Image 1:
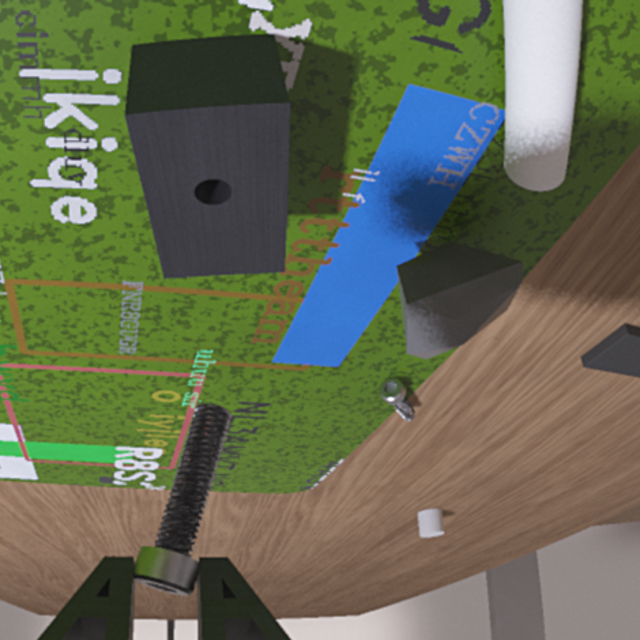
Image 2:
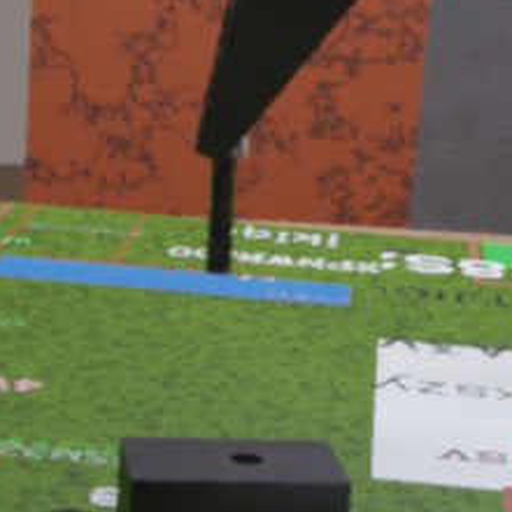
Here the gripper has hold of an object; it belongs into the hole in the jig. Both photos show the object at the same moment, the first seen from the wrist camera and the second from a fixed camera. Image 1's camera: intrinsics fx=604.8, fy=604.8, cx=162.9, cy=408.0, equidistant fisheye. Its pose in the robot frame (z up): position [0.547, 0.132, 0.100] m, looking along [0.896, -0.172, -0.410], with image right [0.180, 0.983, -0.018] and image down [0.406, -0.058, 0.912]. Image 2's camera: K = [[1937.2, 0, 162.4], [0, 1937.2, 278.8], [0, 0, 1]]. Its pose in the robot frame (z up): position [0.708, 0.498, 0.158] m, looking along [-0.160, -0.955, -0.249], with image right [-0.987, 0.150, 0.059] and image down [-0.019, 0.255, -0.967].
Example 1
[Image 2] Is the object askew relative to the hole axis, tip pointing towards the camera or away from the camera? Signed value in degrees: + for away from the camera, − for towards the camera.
-16

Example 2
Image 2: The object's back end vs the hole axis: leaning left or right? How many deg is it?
Left, 1°

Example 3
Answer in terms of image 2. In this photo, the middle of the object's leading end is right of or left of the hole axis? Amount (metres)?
Left, 0.0087 m

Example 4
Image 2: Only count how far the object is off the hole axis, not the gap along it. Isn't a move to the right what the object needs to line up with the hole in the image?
Yes

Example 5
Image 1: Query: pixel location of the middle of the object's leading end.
[214, 410]

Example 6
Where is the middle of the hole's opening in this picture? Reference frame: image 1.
[213, 192]

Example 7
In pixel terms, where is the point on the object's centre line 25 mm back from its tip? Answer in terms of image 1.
[169, 561]

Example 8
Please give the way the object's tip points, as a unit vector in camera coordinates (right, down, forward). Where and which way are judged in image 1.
[0.29, -0.88, 0.38]

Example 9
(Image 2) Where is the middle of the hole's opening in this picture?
[246, 458]

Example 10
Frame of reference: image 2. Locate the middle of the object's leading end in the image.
[217, 274]

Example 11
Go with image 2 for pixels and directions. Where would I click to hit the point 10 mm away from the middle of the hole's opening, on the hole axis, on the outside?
[250, 413]

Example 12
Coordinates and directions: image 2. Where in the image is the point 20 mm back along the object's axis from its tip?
[222, 176]

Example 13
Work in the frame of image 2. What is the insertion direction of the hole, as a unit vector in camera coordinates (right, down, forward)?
[-0.06, 0.97, 0.25]

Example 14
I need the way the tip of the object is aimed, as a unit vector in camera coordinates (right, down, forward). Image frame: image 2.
[-0.06, 1.00, -0.02]

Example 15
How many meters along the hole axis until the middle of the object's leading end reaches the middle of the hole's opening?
0.0389 m

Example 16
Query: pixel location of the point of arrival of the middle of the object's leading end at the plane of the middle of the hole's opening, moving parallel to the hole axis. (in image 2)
[205, 455]

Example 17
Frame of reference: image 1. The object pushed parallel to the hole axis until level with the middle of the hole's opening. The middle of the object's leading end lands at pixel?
[209, 223]

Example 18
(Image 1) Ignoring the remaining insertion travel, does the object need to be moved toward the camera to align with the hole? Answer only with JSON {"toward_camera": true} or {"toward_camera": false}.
{"toward_camera": true}
